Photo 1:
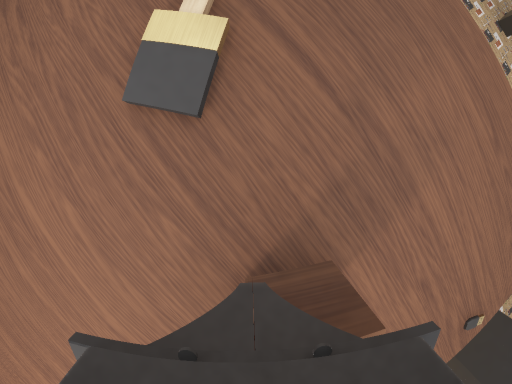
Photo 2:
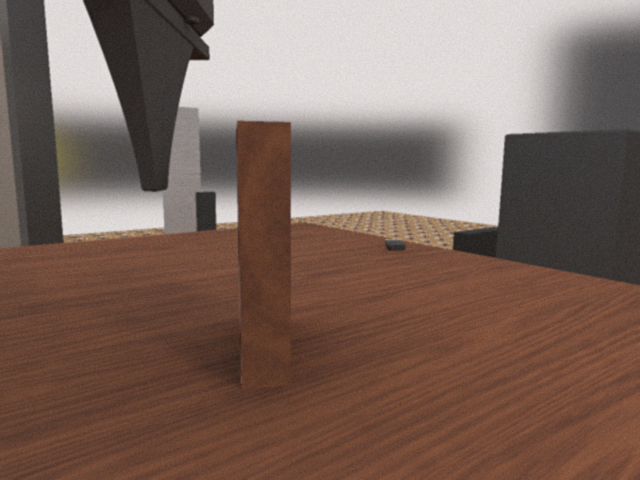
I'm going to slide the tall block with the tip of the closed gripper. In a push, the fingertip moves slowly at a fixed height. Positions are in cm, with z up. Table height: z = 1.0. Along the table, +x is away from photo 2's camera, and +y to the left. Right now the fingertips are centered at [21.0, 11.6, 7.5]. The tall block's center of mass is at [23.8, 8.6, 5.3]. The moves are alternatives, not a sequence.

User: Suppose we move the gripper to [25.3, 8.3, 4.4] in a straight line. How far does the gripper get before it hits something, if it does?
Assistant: About 3.0 cm

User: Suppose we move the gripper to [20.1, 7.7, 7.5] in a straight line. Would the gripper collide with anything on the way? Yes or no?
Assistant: Yes
